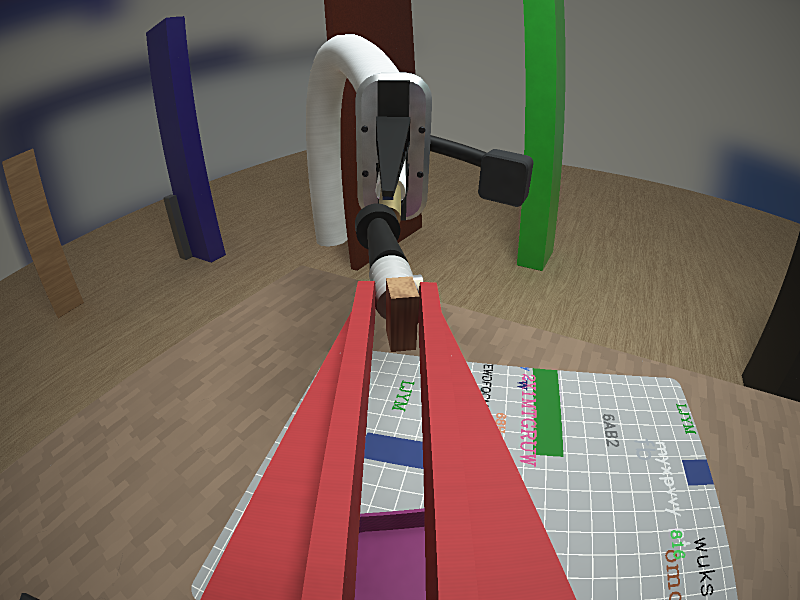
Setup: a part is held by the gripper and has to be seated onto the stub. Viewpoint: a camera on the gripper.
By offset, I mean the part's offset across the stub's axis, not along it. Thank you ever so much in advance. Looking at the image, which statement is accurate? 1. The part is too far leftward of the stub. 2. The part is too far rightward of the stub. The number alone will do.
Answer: 1

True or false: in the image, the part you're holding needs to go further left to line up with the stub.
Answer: False

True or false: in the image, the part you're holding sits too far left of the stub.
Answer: True

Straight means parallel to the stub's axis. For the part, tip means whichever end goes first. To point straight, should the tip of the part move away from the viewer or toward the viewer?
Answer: toward

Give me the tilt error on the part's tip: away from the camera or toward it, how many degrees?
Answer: Away from the camera, 2°

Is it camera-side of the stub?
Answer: Yes.

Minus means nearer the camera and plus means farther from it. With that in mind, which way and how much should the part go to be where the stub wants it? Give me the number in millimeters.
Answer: +1.5 mm

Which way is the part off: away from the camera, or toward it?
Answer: toward

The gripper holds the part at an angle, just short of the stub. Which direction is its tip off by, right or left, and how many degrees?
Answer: Left, 10 degrees
